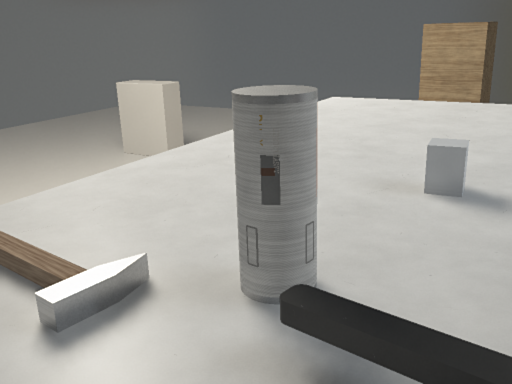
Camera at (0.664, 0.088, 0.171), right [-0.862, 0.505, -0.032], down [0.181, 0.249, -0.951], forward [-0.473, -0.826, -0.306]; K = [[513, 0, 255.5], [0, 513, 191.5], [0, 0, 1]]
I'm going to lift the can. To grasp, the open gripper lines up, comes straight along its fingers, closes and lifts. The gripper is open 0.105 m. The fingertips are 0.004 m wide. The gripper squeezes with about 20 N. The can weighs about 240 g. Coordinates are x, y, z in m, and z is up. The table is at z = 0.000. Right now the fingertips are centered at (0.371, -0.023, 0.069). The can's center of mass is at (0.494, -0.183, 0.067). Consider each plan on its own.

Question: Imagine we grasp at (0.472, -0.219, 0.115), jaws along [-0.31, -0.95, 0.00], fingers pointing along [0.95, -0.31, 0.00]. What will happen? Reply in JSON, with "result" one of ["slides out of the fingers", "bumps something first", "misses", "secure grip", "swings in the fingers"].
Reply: {"result": "bumps something first"}

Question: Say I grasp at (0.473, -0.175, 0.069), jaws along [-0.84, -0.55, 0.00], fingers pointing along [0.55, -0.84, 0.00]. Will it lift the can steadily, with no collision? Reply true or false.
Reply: false

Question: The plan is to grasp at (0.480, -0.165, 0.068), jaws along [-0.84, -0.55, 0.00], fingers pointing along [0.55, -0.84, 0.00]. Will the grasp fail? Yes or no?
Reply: Yes

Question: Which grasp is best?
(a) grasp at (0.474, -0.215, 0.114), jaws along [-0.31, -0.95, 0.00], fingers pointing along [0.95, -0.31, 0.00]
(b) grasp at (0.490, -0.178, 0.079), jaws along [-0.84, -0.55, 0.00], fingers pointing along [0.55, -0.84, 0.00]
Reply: (b)

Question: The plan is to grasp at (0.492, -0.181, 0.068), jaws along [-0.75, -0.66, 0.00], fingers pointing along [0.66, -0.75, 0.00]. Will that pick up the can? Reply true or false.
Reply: true

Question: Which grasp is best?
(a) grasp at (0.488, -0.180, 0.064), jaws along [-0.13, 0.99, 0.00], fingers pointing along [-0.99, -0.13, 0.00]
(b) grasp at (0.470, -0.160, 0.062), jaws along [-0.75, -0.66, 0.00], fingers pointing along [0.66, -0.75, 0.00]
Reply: (a)

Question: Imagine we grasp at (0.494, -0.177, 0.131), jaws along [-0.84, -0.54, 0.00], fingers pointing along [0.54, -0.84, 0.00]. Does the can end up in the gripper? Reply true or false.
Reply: true

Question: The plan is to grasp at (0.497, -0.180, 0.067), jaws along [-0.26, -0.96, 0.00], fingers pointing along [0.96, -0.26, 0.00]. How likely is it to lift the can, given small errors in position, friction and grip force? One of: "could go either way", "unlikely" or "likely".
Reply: likely

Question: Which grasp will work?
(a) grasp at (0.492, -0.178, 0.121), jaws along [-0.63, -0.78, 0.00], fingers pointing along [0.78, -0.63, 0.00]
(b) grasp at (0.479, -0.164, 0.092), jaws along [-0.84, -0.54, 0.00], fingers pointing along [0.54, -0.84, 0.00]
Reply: (a)
